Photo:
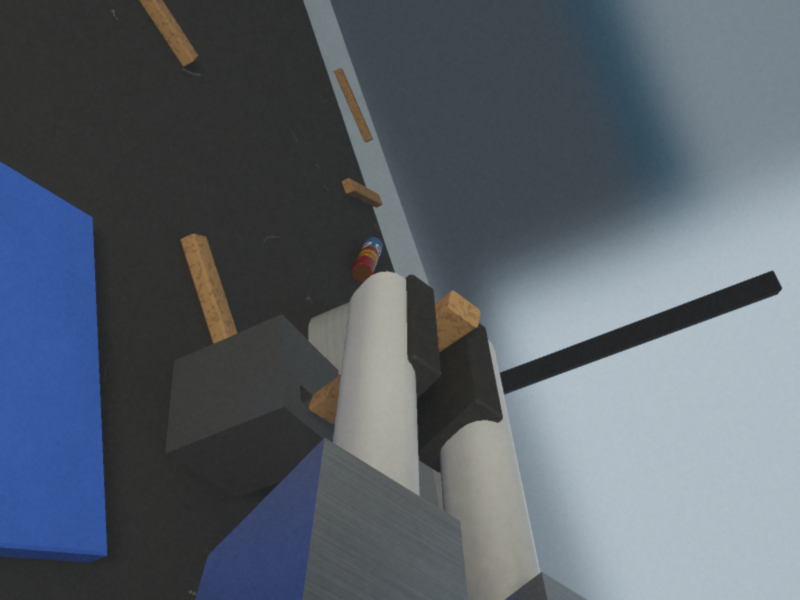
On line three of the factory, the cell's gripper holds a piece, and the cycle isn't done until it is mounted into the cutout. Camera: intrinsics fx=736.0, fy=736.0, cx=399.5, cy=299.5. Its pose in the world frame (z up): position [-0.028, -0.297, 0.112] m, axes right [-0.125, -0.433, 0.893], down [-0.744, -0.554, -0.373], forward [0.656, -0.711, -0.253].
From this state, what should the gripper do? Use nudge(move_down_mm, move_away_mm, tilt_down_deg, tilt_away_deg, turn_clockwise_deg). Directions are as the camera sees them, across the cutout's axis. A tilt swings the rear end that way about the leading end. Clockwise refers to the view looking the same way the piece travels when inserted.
nudge(-3.3, 2.6, 10, 27, -16)
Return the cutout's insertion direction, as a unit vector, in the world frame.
[0.00, 0.00, -1.00]
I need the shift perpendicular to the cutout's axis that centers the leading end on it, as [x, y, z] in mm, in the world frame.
[4.2, 0.0, 0.0]
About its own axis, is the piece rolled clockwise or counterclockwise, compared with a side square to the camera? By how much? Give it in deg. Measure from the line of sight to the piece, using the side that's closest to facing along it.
28.4° counterclockwise
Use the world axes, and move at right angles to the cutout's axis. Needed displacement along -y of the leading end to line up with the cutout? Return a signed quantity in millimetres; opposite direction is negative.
0.0
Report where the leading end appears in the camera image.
(324, 408)
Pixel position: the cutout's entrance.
(308, 400)
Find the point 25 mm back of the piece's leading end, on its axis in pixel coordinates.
(383, 366)
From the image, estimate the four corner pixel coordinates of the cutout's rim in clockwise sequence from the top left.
(299, 383), (316, 398), (317, 417), (300, 402)
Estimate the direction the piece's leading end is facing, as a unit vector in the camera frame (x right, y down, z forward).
[-0.60, 0.48, 0.64]
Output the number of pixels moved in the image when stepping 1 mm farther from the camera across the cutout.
1.6
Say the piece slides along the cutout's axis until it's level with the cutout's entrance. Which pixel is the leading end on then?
(309, 414)
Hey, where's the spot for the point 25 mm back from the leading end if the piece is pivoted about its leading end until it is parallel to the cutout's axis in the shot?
(414, 373)
